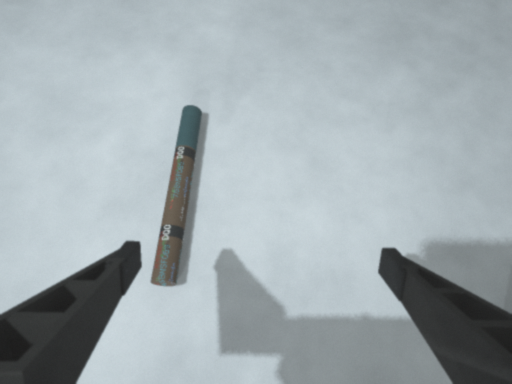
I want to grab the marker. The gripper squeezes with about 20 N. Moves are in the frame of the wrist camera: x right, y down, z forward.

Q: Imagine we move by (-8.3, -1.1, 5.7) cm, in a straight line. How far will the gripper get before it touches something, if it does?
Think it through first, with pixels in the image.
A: Path of the gripper's tip: (262, 257) to (129, 222)
Height above the table: 7.0 cm to 2.1 cm
Nothing is in the way.
Answer: All the way
